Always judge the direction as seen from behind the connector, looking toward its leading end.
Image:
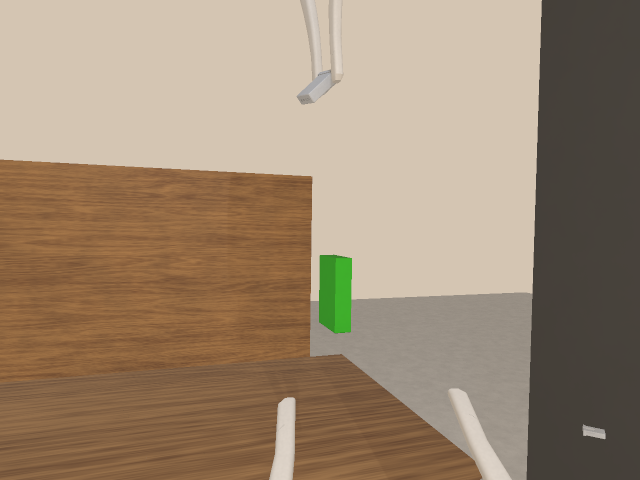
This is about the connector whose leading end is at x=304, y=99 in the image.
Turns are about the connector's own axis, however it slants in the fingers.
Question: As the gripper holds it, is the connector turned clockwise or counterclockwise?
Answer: counterclockwise

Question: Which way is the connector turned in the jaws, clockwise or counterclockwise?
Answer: counterclockwise
